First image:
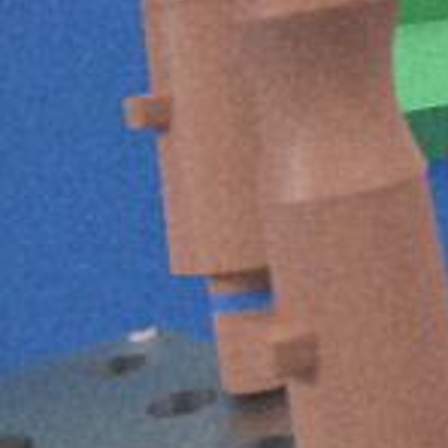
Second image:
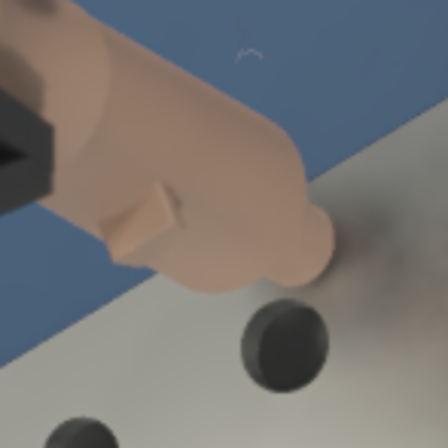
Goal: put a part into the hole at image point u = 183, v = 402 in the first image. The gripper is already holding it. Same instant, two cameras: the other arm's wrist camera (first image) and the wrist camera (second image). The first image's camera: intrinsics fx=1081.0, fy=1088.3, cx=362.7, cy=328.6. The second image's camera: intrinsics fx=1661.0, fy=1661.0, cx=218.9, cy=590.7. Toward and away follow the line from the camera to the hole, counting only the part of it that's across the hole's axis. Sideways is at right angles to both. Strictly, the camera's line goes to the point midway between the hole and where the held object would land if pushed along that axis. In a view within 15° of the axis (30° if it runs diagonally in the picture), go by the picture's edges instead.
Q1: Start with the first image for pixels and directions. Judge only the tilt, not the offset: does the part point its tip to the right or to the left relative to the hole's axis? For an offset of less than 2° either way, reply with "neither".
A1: left
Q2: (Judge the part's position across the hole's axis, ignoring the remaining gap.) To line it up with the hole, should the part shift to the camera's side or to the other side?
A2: the other side
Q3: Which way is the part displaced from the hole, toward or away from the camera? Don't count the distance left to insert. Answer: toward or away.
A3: toward
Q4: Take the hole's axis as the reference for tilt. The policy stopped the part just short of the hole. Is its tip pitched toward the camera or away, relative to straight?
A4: Its tip is pitched toward the camera.
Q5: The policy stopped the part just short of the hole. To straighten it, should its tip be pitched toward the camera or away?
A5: Its tip should be pitched away from the camera.
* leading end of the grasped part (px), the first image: (256, 384)
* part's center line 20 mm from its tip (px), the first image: (234, 231)
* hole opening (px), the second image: (284, 346)
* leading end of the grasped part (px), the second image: (297, 245)
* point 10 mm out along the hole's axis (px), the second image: (248, 331)
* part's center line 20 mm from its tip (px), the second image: (202, 190)
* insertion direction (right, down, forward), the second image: [0.39, 0.01, 0.92]
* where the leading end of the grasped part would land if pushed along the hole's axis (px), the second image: (300, 247)
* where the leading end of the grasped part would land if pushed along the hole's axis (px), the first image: (258, 391)
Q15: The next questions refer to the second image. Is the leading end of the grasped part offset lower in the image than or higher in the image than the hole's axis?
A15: higher
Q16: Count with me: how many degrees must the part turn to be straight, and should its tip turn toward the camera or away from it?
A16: 6.3 degrees, away from the camera.
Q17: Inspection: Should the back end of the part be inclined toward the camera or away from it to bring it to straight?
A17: The back end should be inclined 6.3° toward the camera.
